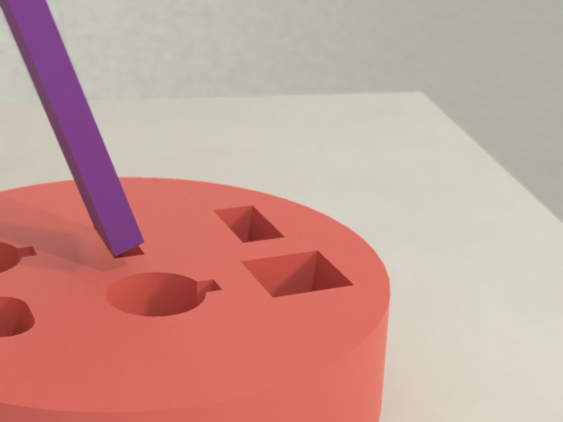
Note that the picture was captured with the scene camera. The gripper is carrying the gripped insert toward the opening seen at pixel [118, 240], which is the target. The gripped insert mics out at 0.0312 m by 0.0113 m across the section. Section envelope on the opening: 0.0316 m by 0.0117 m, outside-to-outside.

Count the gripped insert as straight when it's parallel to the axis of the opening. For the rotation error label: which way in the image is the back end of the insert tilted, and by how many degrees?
Left, 20°
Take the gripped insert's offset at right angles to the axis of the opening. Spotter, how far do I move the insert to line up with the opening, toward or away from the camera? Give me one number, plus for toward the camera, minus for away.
-18 mm
